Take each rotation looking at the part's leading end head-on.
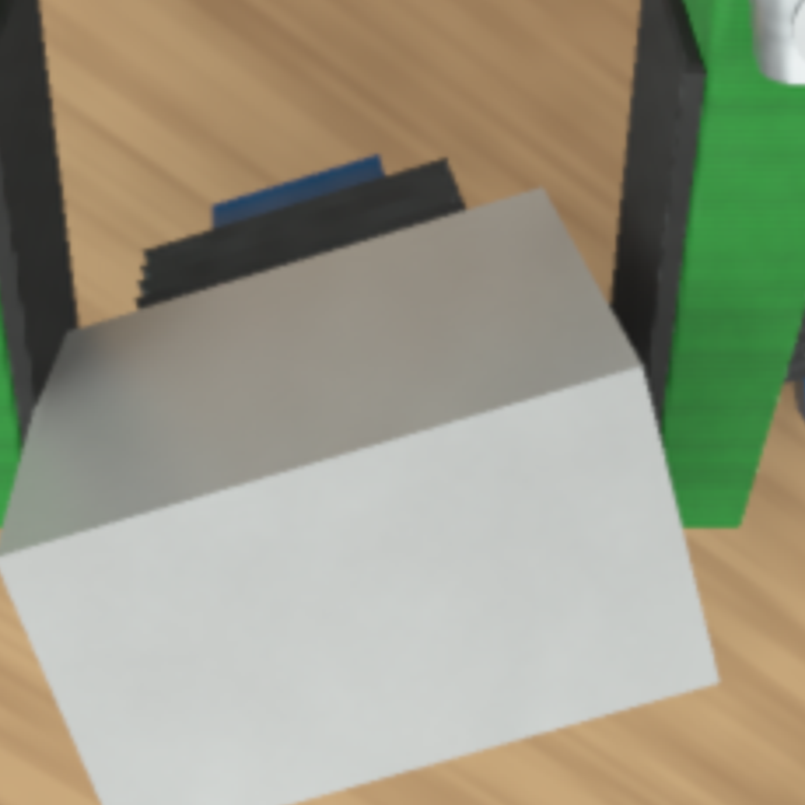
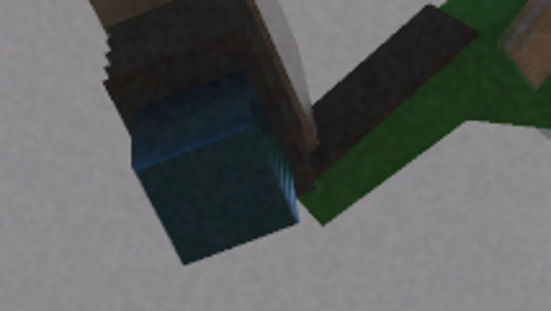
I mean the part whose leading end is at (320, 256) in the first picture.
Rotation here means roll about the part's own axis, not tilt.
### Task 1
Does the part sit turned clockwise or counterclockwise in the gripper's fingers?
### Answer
Clockwise
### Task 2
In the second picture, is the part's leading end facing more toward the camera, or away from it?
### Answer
Toward
